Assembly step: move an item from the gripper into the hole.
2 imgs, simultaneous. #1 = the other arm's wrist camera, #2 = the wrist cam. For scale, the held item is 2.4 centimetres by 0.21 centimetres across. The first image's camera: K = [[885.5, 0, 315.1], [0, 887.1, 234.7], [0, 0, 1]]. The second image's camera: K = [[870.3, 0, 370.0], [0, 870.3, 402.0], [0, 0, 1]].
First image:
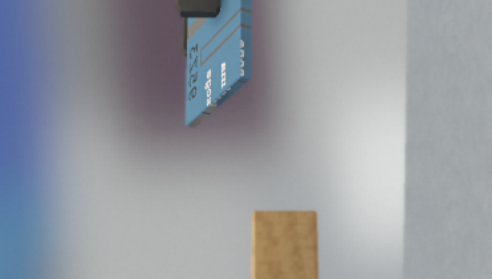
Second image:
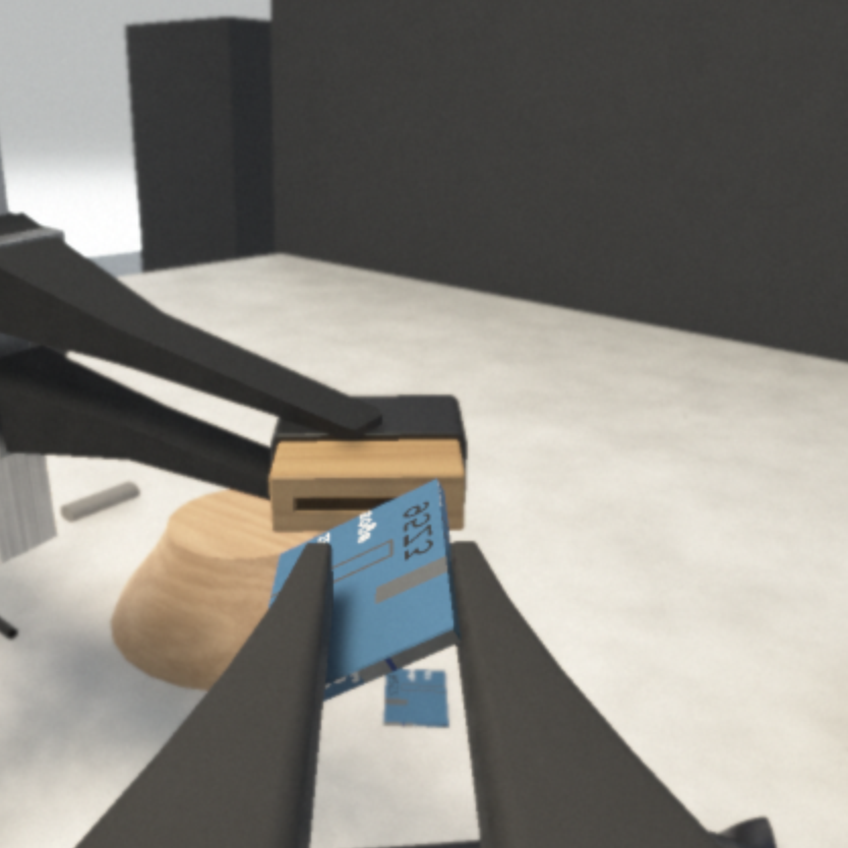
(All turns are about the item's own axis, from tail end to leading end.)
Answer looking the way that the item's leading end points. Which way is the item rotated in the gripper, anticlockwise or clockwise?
anticlockwise
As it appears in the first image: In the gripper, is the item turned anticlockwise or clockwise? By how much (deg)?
clockwise, 28 deg
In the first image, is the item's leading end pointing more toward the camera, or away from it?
toward
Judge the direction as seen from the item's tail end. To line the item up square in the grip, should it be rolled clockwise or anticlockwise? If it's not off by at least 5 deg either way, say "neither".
clockwise
